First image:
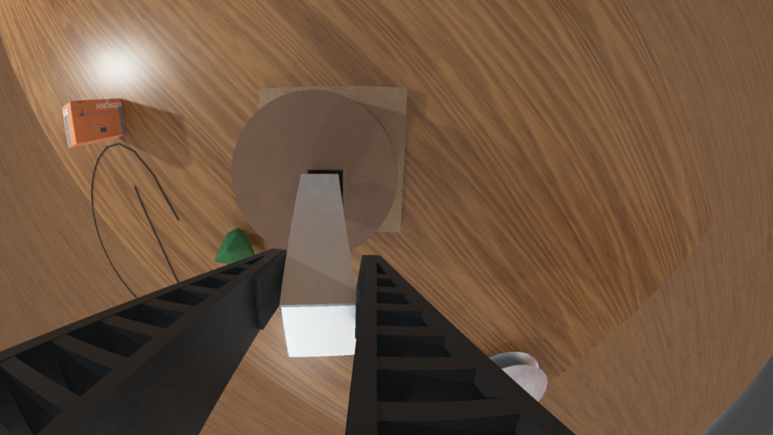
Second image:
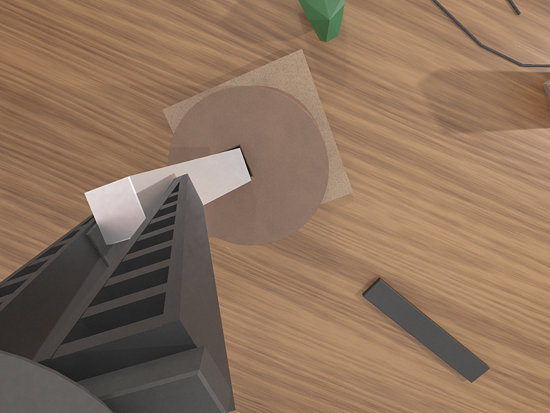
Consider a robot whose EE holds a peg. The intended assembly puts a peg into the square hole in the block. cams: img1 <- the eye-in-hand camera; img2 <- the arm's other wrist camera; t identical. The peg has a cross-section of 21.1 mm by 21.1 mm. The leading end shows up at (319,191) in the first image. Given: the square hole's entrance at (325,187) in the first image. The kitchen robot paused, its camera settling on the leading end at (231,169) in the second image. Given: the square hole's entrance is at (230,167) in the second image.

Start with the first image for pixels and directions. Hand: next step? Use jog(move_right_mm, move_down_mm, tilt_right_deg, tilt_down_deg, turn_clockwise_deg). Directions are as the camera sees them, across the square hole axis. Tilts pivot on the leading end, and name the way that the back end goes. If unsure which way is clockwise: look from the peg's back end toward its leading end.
jog(1.8, 0.2, -10, -8, -2)
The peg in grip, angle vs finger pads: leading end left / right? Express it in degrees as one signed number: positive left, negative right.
10
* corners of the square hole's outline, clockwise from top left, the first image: (307,170), (343,170), (342,205), (308,204)
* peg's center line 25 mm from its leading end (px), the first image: (319,208)
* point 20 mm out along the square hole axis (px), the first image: (319,196)
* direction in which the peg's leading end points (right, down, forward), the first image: [-0.20, -0.45, 0.87]
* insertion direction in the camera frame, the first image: [-0.04, -0.33, 0.94]
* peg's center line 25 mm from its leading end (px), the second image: (214,175)
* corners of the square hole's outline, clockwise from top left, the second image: (209,157), (239,145), (252,176), (222,188)
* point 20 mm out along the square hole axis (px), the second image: (225,173)
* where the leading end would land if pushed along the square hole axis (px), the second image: (233,166)
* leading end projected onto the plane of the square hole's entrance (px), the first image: (322,187)
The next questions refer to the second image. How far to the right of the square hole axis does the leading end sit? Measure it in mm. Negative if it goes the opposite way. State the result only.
2
